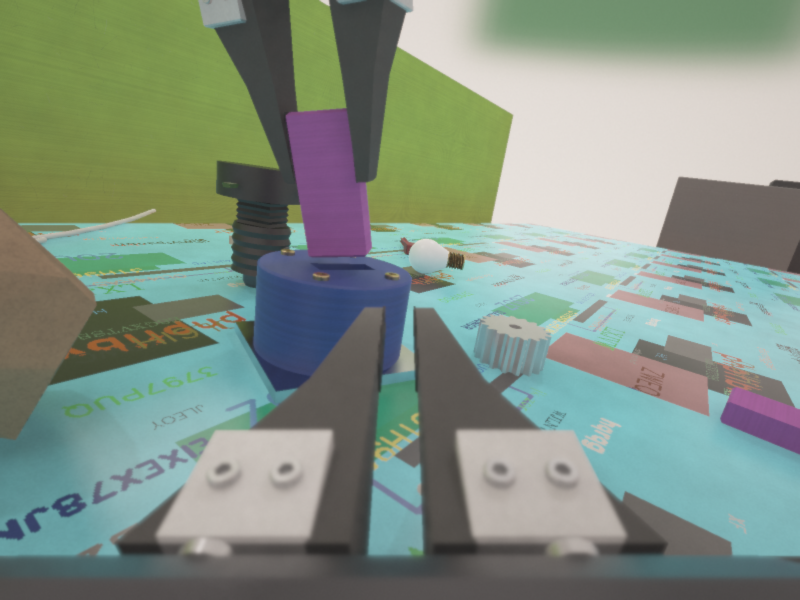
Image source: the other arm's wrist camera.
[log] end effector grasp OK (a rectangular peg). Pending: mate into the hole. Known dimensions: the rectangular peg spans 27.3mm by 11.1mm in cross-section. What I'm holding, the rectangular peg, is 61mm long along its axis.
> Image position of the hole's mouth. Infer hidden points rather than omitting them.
(343, 266)
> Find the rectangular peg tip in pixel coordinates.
(341, 254)
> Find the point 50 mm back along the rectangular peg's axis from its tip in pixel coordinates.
(326, 138)
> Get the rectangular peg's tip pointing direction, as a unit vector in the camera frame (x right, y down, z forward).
[0.06, 0.92, 0.39]
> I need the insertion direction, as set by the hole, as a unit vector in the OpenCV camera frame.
[-0.15, 0.95, 0.28]
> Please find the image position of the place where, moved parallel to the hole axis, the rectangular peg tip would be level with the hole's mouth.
(340, 265)
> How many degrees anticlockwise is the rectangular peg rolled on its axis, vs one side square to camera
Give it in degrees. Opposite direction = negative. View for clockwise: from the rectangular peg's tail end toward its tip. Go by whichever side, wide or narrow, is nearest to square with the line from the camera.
-19
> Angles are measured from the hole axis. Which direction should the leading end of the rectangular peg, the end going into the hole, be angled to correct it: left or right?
left
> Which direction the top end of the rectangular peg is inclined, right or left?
It is inclined to the left.
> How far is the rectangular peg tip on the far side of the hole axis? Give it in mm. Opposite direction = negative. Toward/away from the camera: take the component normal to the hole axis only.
1.9
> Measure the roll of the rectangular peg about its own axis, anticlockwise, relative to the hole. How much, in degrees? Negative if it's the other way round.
-41
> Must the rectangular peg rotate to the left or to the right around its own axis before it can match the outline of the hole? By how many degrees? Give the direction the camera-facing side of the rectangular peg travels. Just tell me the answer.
Right, 41 deg
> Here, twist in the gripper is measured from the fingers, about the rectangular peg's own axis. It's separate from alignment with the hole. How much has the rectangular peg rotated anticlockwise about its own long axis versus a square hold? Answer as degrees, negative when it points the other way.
11
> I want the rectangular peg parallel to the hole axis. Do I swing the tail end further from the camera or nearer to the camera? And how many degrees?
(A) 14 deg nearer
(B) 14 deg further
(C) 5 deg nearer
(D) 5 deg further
D
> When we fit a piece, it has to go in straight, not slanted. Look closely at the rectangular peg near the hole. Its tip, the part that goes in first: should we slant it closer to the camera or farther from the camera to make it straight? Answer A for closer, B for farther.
A
